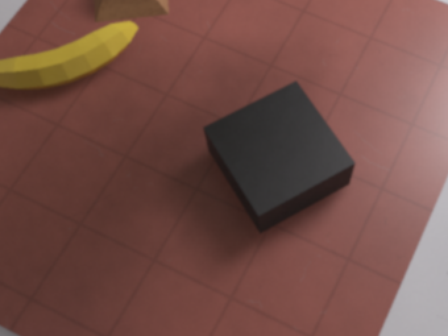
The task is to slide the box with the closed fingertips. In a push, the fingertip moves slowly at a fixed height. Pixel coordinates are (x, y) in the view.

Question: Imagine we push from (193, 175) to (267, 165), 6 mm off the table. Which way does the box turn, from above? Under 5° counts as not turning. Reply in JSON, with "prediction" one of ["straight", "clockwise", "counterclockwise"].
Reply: {"prediction": "straight"}
